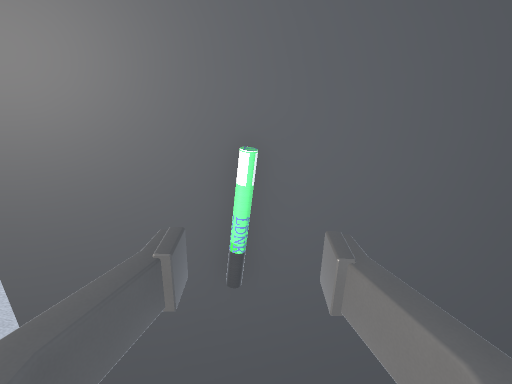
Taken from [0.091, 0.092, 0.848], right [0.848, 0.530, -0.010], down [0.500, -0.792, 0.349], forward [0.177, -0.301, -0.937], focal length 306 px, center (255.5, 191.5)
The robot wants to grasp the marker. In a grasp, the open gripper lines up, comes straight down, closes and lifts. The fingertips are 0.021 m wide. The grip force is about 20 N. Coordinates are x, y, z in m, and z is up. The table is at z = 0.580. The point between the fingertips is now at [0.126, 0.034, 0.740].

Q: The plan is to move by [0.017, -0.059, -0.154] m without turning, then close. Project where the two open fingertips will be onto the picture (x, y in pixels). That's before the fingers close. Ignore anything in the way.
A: [210, 220] and [268, 221]

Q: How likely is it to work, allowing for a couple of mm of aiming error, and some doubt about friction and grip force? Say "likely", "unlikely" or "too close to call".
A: likely

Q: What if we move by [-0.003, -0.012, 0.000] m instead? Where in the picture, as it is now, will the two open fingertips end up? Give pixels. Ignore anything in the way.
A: [167, 271] and [299, 274]

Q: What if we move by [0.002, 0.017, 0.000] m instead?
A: [212, 223] and [352, 227]

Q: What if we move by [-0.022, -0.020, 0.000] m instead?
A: [117, 264] and [249, 268]

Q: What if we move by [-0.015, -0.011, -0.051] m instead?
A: [174, 205] and [271, 208]

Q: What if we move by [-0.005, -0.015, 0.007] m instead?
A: [155, 284] and [293, 288]

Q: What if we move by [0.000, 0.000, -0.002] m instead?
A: [187, 250] and [321, 254]

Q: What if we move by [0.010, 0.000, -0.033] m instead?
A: [217, 227] and [325, 230]

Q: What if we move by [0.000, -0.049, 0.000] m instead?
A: [137, 331] and [258, 335]
